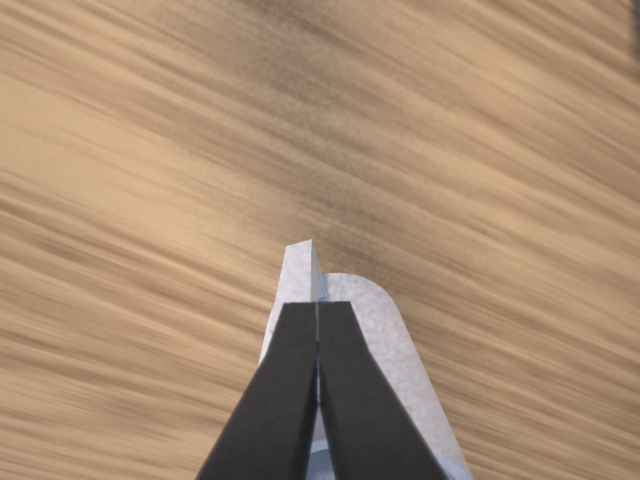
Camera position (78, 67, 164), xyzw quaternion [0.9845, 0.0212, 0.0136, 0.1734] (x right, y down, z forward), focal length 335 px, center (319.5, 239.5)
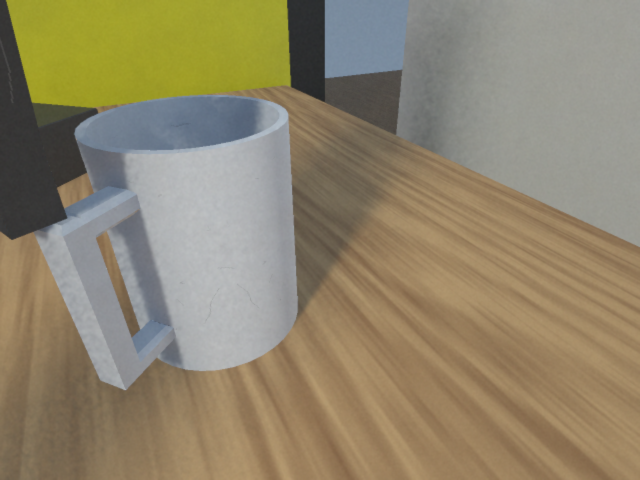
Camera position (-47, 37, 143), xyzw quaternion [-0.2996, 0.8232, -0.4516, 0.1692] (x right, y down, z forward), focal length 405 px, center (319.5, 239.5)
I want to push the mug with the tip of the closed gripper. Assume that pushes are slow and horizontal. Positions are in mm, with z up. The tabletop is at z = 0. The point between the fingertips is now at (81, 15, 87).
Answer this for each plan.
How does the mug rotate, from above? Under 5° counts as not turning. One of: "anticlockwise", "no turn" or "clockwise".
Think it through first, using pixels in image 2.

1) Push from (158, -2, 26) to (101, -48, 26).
Center of mass: (201, 247)
Path: (55, 266) to (204, 267)
Looking along the push, its line passes 8 mm left of the center of mass.
Pushing on the left turns it clockwise.
Answer: clockwise
